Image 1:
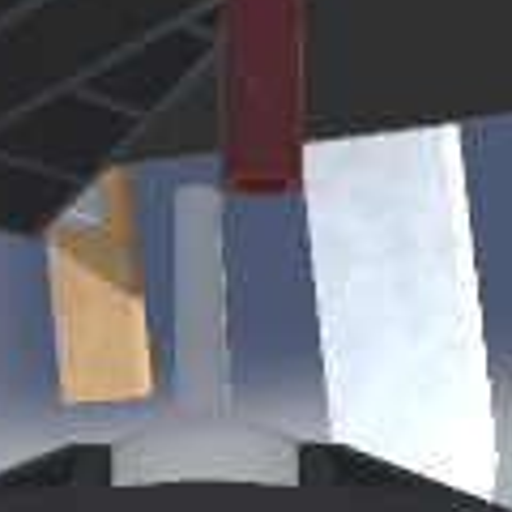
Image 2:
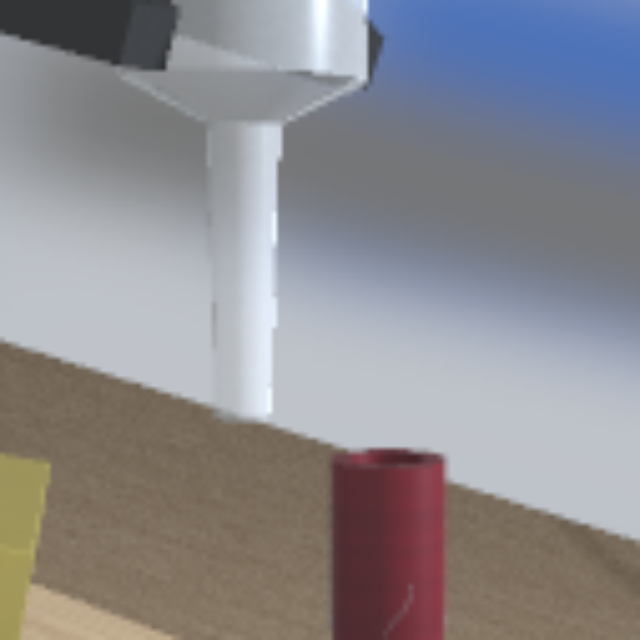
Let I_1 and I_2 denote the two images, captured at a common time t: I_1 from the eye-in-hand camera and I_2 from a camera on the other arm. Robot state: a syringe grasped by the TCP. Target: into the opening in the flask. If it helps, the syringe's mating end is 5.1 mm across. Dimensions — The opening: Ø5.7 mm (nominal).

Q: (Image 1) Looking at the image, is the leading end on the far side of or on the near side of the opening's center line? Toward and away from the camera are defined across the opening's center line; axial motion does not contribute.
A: Near side

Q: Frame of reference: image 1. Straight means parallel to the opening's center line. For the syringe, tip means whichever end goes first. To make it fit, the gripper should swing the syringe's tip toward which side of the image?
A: Right
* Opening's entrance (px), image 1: (261, 185)
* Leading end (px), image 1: (197, 191)
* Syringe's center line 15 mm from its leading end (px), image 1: (201, 347)
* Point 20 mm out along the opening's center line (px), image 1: (262, 381)
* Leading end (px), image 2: (242, 417)
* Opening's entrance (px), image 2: (388, 458)
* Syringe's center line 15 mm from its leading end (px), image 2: (243, 207)
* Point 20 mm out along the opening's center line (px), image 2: (388, 178)
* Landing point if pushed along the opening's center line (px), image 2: (243, 458)
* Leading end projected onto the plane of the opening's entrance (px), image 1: (197, 161)
